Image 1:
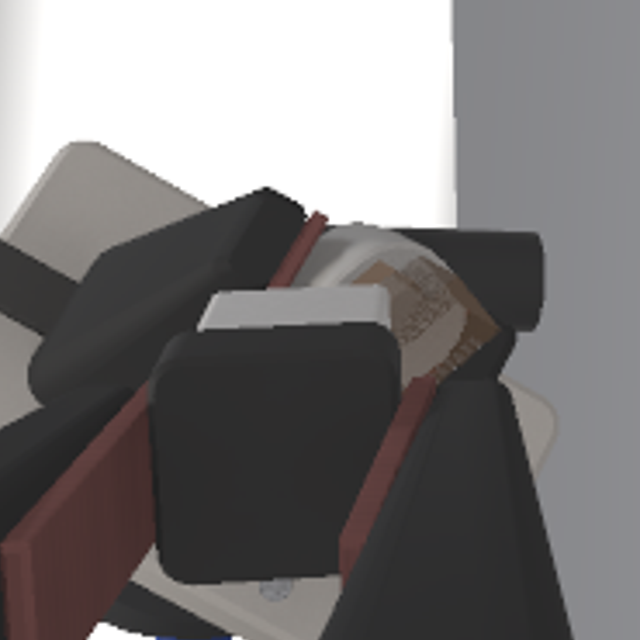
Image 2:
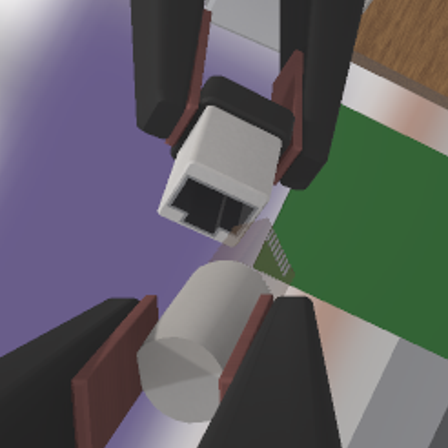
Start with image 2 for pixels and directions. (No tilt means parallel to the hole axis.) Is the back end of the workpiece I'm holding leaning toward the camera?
Yes.
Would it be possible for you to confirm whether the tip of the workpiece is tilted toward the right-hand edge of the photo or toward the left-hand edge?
It is tilted toward the right-hand edge.
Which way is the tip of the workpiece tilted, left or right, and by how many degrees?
Right, 13 degrees
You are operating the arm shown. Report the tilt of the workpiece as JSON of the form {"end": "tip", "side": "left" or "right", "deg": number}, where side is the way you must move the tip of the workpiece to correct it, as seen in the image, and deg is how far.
{"end": "tip", "side": "left", "deg": 13}
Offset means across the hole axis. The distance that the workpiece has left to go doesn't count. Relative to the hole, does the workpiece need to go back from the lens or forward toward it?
Forward toward the lens, 3.2 mm.
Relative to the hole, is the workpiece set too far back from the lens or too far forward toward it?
Too far back from the lens, 3.2 mm.
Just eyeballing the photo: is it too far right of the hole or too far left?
It's too far right.
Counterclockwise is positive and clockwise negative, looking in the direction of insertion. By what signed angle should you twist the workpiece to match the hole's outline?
+35°
